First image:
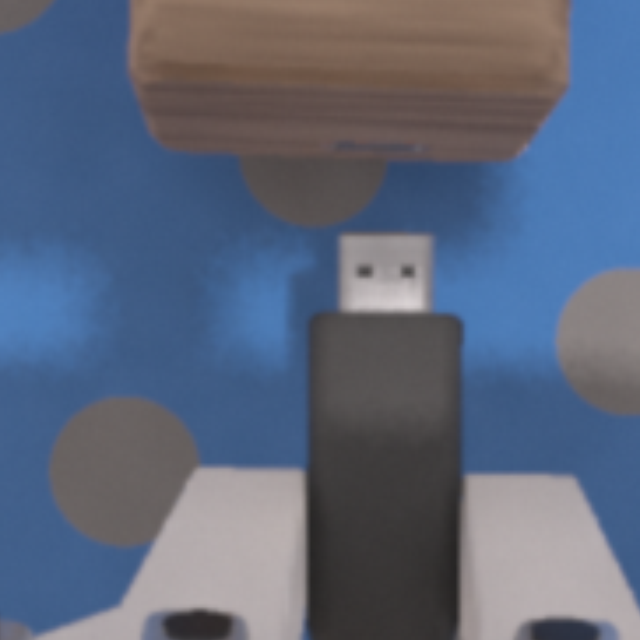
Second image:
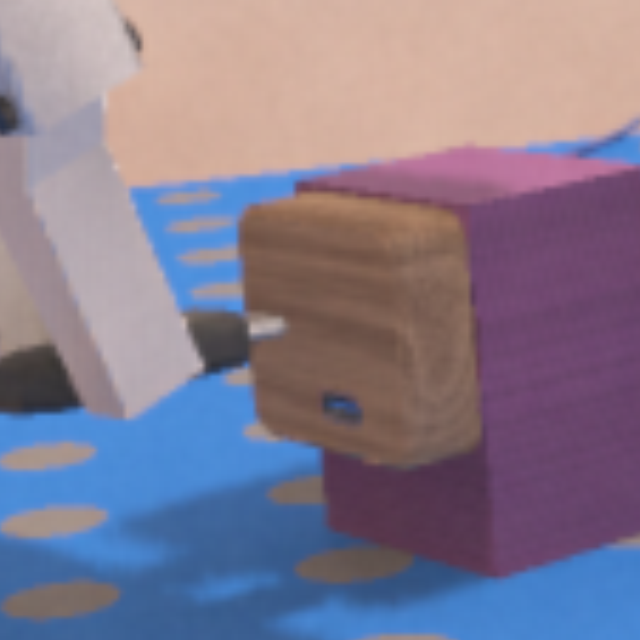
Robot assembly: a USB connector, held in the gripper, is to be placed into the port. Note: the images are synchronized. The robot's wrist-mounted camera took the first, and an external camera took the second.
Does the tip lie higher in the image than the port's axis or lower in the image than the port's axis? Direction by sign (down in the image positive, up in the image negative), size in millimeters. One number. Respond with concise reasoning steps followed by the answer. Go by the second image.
Tip at (268, 324), port at (339, 407)
Gap along the axis ≈ 10.1 mm
Pushed straight in, it lands at (332, 309)
Its miss has a component of 96.7 px up in the image
Scale that way ≈ 7.78 px/mm
Offset = 96.7 / 7.78 = 12.4 mm
Answer: -12.4
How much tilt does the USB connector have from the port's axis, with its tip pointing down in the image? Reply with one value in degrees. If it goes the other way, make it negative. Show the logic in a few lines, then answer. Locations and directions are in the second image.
Tip at (268, 324)
30 mm back along its center line: (65, 374)
If it were straight, that would be at (64, 373)
The difference has a component of 2.1 px down in the image
At about 8.33 px/mm, that's 2.1 / 8.33 = 0.3 mm
Its back end leans asin(0.3 / 30) = 1° that way, so its tip points up in the image
Answer: -1
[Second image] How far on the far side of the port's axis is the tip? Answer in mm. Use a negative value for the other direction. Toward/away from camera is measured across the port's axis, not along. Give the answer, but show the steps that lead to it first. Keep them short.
The second image: tip at (268, 324), port at (339, 407)
The first image: tip at (386, 234), port at (375, 146)
Let g be the gap along the axis, d the offset away from the second image's camera, and s the offset downward in the second image
s ≈ -12.4 mm
In the second image it looks 6.1 mm out along the axis: 0.83 g + 0.56 d + 0.01 s = 6.1
In the first image it looks 1.1 mm across the axis (right is positive): -0.98 d + 0.22 s = 1.1
Solving: g = 10.1 mm, d = -3.9 mm
Answer: -3.9
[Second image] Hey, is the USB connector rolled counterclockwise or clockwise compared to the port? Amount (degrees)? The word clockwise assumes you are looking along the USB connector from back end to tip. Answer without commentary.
Counterclockwise, 3 deg
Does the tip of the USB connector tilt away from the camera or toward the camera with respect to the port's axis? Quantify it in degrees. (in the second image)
Away, 1 deg
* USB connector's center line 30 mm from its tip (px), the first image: (383, 583)
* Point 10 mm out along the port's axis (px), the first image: (373, 254)
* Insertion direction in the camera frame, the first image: [0.02, -1.00, -0.01]
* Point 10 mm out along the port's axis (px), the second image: (276, 423)
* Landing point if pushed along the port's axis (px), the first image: (389, 117)
